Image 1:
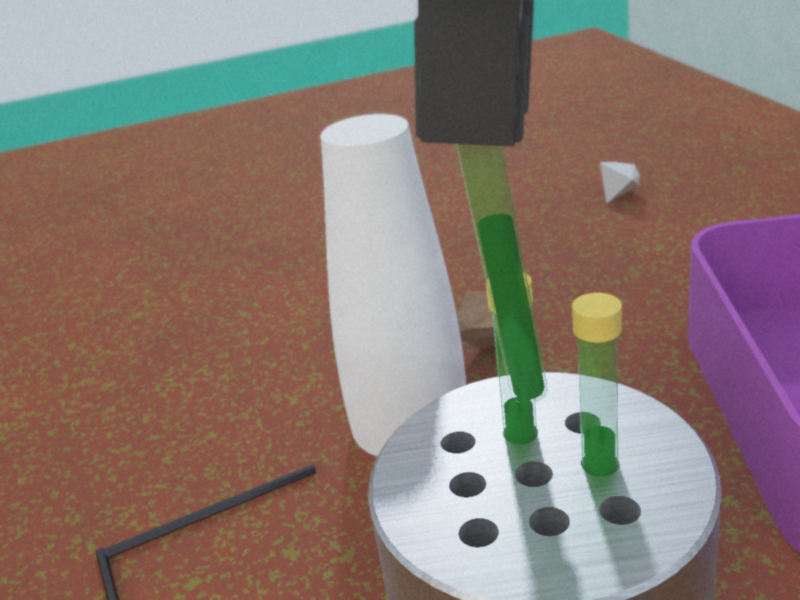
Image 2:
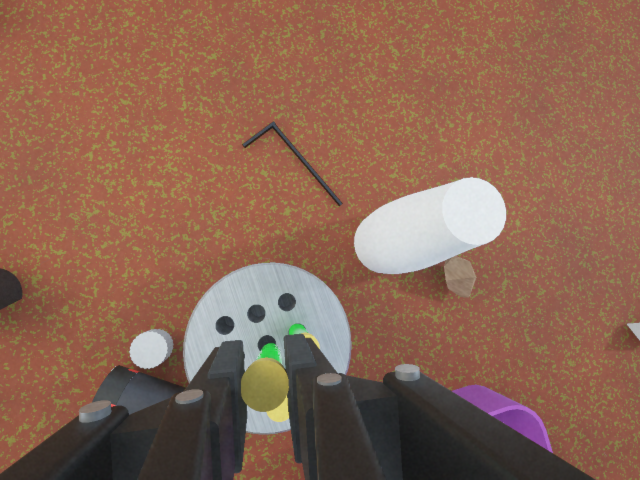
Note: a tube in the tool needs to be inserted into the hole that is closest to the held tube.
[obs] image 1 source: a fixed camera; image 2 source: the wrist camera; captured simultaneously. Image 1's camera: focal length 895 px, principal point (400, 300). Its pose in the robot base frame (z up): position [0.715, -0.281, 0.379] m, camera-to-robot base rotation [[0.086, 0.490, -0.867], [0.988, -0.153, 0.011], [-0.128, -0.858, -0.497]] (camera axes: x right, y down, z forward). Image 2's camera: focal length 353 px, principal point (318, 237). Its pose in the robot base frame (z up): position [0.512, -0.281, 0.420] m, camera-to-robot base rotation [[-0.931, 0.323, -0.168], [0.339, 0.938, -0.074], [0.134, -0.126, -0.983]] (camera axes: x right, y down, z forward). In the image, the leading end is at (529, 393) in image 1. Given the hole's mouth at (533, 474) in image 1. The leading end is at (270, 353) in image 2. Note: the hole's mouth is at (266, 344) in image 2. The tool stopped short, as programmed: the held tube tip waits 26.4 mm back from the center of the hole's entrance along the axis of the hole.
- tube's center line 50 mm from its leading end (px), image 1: (496, 227)
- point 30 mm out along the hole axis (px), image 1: (527, 387)
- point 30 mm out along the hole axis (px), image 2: (266, 354)
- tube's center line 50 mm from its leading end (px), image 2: (268, 365)
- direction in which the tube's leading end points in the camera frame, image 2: [-0.12, 0.23, 0.97]
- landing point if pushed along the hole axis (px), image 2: (270, 344)
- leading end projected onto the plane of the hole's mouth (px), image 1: (535, 468)
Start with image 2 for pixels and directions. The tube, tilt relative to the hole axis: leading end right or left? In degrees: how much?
right, 1°
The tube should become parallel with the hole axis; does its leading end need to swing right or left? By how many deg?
left, 1°
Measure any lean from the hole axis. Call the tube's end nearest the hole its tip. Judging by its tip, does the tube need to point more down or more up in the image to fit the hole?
up
